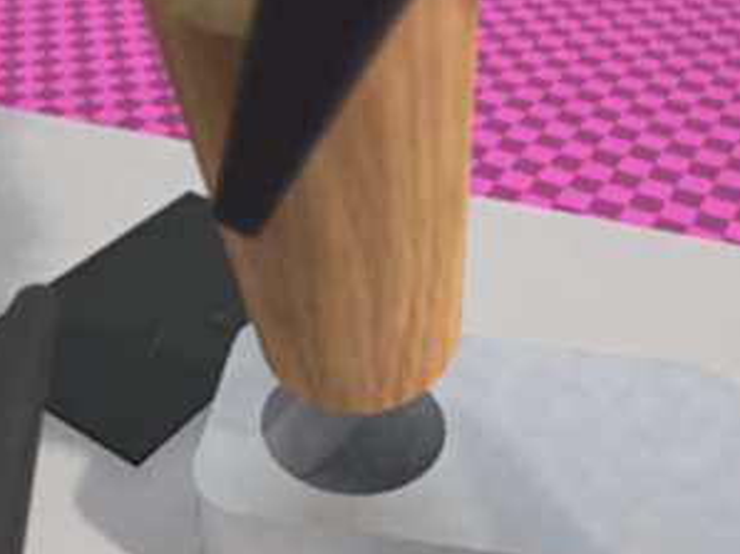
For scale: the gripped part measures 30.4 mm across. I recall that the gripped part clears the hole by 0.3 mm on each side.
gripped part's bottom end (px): x=358, y=320
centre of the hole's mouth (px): x=353, y=422
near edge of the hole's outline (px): x=348, y=495
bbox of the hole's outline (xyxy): [260, 359, 446, 495]
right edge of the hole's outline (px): x=446, y=429
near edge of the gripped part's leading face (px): x=355, y=414
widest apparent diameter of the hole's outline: 186 px
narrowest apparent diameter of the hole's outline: 135 px
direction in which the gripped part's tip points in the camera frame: [0.13, 0.48, 0.87]
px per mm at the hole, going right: 6.0
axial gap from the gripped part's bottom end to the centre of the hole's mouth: 23.3 mm
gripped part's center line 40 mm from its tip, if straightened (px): x=374, y=71
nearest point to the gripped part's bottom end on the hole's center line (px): x=360, y=315
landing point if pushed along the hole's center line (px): x=350, y=427

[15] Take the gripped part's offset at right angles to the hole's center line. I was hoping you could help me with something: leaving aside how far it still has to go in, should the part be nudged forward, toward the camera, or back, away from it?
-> back

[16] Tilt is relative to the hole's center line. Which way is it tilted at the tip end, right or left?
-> right

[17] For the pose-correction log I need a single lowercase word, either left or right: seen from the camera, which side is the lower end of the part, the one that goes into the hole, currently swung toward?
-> right

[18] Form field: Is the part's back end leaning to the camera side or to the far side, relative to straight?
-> The back end leans 21° to the camera side.
